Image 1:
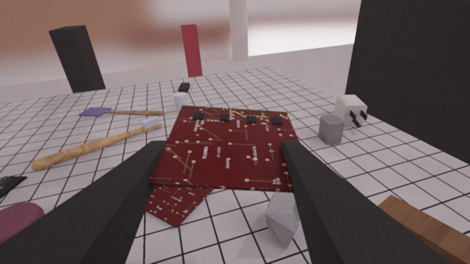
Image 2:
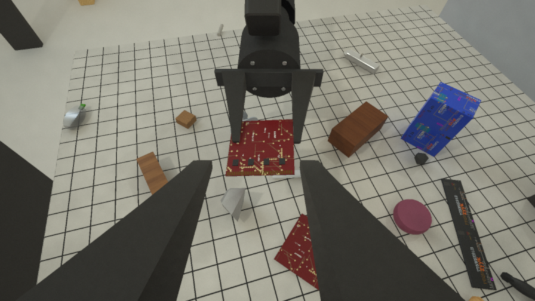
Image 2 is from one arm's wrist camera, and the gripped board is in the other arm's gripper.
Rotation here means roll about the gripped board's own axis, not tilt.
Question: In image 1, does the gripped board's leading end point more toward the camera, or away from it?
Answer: away
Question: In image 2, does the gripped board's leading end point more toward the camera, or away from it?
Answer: toward
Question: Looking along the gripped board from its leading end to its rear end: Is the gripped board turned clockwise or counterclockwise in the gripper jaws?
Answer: counterclockwise
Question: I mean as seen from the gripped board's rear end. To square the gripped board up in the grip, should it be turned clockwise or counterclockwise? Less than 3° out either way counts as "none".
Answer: counterclockwise
